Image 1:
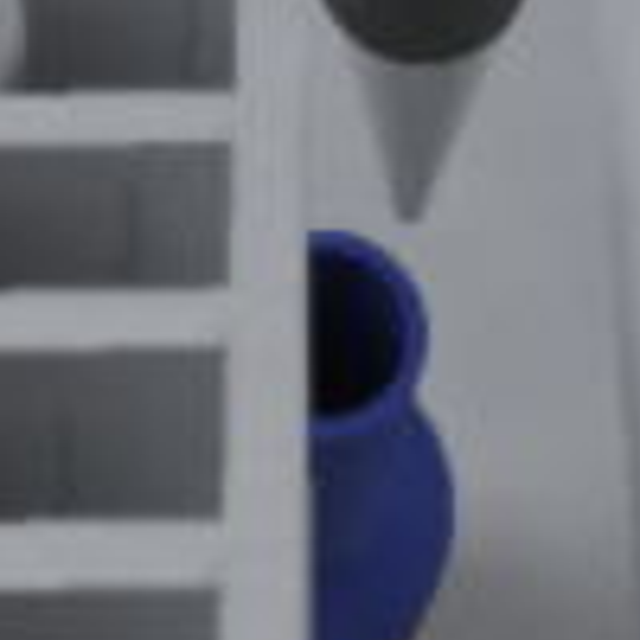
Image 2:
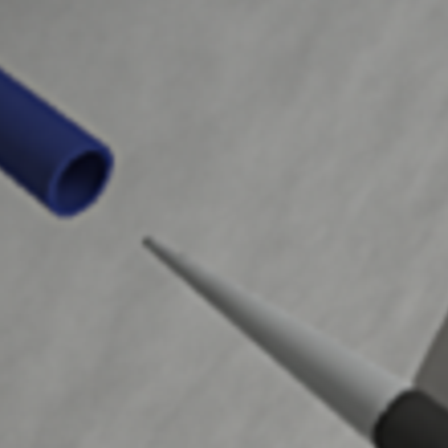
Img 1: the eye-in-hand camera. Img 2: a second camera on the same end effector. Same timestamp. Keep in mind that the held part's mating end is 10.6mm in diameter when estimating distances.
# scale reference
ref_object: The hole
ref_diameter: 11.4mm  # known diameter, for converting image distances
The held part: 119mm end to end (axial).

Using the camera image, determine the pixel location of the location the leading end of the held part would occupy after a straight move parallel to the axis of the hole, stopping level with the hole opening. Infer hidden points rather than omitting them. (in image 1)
(396, 259)
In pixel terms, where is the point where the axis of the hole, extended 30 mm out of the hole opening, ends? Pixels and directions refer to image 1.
(342, 223)
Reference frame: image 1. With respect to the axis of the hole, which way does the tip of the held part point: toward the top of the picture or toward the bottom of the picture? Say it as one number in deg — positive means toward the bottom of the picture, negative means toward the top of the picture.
-1
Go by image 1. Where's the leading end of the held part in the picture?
(408, 209)
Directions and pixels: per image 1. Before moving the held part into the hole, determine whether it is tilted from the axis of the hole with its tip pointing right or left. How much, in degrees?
Right, 3°
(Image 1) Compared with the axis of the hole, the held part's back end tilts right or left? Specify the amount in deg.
Left, 3°
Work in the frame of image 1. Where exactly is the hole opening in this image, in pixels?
(323, 333)
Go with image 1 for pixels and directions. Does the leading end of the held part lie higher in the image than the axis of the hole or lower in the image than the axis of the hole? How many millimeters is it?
Higher, 5 mm
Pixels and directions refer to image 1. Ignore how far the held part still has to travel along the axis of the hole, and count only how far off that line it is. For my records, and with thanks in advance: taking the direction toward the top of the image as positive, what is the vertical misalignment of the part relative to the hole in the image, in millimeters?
+5 mm
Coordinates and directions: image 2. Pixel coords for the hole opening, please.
(81, 180)
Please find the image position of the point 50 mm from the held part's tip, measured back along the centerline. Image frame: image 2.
(373, 402)
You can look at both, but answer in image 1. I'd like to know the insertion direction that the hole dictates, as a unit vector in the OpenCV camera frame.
[-0.04, 0.43, 0.90]
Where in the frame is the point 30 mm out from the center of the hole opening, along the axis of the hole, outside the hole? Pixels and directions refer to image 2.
(200, 272)
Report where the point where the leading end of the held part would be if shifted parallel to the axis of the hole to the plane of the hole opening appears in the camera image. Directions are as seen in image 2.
(96, 200)
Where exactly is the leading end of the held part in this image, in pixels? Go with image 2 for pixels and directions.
(147, 240)
